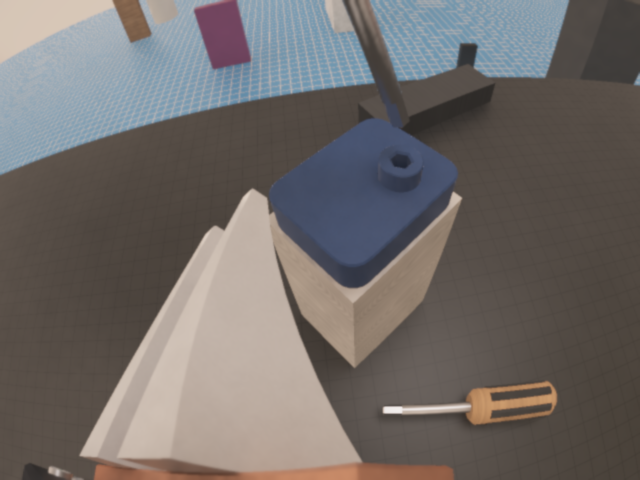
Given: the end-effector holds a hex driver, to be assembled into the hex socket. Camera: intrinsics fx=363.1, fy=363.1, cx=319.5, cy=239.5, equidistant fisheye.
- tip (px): (399, 122)
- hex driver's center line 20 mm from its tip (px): (382, 70)
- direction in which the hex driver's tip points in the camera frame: [0.38, 0.51, 0.77]
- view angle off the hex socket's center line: 45°

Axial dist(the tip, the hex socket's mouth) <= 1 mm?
no
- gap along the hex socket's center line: 12.0 mm
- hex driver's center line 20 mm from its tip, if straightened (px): (403, 69)
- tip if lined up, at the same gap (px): (404, 132)
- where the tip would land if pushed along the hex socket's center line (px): (397, 149)

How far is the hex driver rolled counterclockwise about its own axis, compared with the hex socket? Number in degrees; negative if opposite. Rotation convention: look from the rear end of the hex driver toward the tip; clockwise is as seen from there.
0

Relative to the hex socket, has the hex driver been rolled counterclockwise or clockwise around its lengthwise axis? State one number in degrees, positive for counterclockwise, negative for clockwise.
0

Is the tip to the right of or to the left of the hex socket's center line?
left

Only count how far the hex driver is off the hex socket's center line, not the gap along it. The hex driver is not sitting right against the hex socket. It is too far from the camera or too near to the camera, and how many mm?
Too far from the camera, by 4.8 mm.

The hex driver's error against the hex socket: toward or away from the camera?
Away
